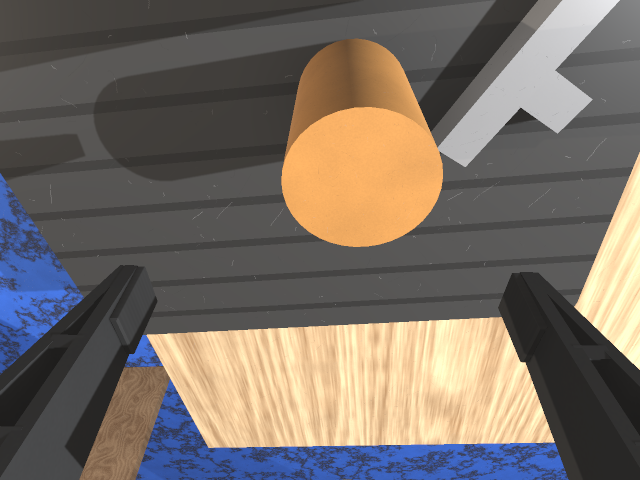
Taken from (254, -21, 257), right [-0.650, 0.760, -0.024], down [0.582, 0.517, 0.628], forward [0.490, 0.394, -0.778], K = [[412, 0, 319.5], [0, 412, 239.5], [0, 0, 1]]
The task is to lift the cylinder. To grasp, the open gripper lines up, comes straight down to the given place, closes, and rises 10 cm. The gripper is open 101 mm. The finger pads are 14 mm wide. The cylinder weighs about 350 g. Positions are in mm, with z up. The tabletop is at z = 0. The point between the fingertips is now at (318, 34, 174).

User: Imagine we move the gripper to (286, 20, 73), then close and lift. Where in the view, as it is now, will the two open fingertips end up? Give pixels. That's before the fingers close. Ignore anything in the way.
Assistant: (237, 62) and (475, 64)

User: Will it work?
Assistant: No

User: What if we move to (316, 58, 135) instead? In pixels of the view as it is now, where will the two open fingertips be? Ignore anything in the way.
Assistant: (247, 237) and (513, 242)

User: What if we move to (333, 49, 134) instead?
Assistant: (203, 250) and (459, 254)

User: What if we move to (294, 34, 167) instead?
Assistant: (201, 218) and (575, 224)

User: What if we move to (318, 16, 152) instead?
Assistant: (122, 208) and (447, 212)
